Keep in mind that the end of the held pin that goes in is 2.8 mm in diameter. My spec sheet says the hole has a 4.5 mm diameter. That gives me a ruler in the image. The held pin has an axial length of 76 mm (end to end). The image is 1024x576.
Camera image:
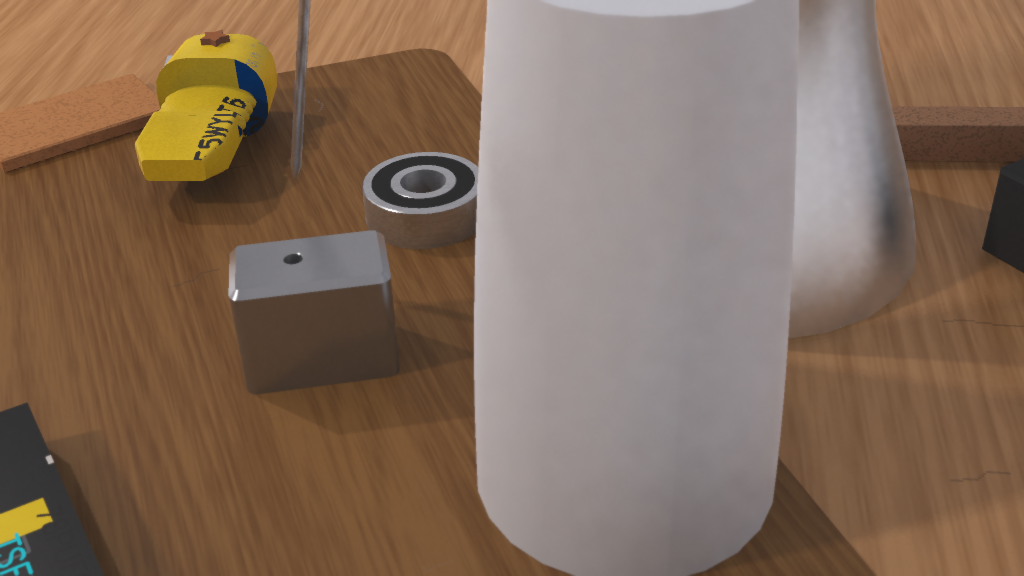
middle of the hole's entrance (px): [293, 258]
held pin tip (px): [295, 179]
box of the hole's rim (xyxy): [283, 253, 302, 263]
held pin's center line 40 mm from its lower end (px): [302, 35]
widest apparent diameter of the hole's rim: 19 px
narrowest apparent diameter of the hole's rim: 10 px
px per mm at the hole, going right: 4.3
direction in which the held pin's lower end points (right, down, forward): [-0.14, 0.83, 0.54]

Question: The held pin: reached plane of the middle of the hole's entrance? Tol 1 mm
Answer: yes
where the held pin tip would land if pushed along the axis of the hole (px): [295, 180]

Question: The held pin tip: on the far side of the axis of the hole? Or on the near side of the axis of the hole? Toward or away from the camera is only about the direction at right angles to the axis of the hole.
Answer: far side

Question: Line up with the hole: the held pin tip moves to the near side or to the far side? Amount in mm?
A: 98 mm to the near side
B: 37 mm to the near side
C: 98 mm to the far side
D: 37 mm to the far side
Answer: B

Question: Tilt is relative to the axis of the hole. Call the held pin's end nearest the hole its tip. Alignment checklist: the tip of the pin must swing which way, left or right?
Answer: right

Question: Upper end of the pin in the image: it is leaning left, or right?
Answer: right
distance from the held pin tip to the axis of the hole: 37 mm
